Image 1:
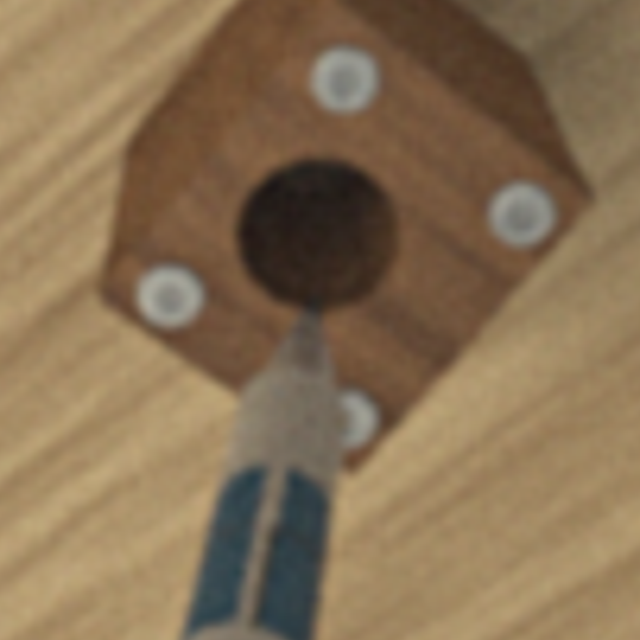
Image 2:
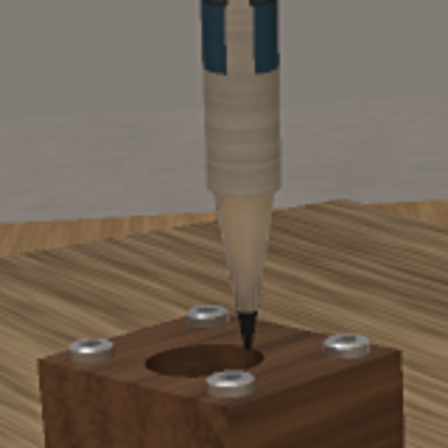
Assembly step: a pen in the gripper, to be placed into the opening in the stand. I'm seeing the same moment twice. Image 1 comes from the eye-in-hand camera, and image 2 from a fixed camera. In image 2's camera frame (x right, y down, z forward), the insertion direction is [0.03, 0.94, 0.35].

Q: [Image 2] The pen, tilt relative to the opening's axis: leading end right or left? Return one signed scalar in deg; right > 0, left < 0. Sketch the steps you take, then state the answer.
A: Leading end at (248, 348)
30 mm back along its center line: (242, 140)
If it were straight, that would be at (235, 134)
The difference has a component of 6.7 px right
At about 7.44 px/mm, that's 6.7 / 7.44 = 0.9 mm
Its back end leans asin(0.9 / 30) = 2° that way, so its leading end points left
=> -2

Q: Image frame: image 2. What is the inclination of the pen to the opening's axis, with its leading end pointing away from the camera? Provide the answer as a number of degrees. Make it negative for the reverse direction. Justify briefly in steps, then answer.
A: Leading end at (248, 348)
30 mm back along its center line: (242, 140)
If it were straight, that would be at (235, 134)
The difference has a component of 4.7 px towards the camera
At about 1.29 px/mm, that's 4.7 / 1.29 = 3.6 mm
Its back end leans asin(3.6 / 30) = 7° that way, so its leading end points away from the camera
=> 7

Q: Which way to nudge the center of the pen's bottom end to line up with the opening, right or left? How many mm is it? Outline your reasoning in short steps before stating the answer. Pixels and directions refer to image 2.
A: Leading end at (248, 348), opening at (204, 360)
Gap along the axis ≈ 1.8 mm
Pushed straight in, it lands at (248, 360)
Its miss has a component of 44.3 px right
Scale that way ≈ 7.11 px/mm
Offset = 44.3 / 7.11 = 6.2 mm
=> 6.2 mm left
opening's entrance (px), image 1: (318, 235)
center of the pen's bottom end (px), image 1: (314, 301)
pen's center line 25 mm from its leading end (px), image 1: (290, 424)
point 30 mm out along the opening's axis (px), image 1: (328, 364)
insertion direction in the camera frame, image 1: [0.01, -0.37, 0.93]
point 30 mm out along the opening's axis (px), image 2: (190, 147)
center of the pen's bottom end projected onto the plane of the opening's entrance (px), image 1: (314, 294)
